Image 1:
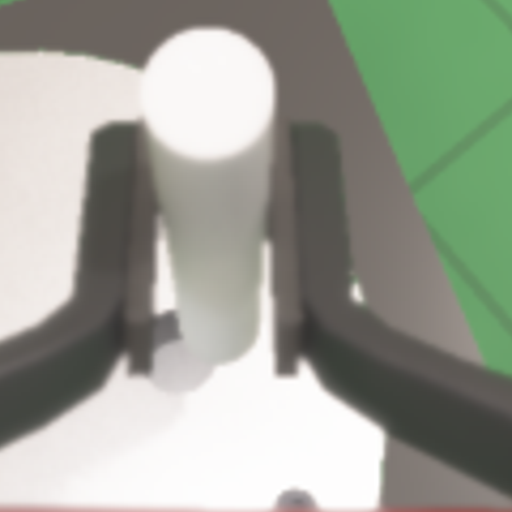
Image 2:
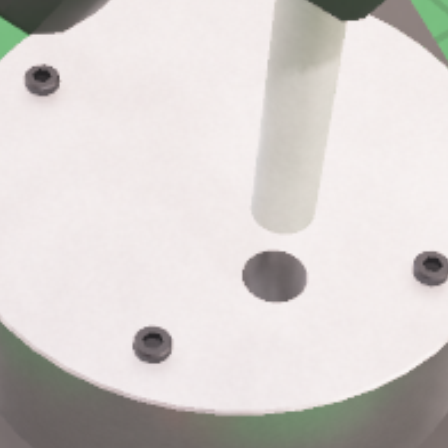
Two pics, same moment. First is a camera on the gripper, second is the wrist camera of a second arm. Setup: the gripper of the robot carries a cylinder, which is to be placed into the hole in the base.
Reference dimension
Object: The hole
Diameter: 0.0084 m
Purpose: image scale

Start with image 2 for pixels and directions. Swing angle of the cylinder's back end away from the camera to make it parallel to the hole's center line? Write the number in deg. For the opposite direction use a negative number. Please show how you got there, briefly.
If it were straight, the cylinder would be seen about 40° from end-on
It's seen about 41° from end-on
Its back end leans 41 - 40 = 1° farther from the camera, so its tip points closer to the camera
Final answer: -1
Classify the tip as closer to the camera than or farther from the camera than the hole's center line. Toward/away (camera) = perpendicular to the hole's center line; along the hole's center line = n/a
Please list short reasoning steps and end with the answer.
Tip at [282, 209], hole at [274, 276]
Gap along the axis ≈ 18.2 mm
Pushed straight in, it lands at [271, 302]
Its miss has a component of 26.6 px closer to the camera
Scale that way ≈ 6.29 px/mm
Offset = 26.6 / 6.29 = 4.2 mm
Final answer: Closer
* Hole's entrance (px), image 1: [178, 350]
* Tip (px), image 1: [220, 322]
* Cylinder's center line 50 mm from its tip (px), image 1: [211, 163]
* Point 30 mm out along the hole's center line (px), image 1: [172, 289]
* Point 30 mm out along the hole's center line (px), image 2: [295, 113]
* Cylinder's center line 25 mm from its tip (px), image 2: [305, 51]
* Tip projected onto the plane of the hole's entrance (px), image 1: [219, 356]
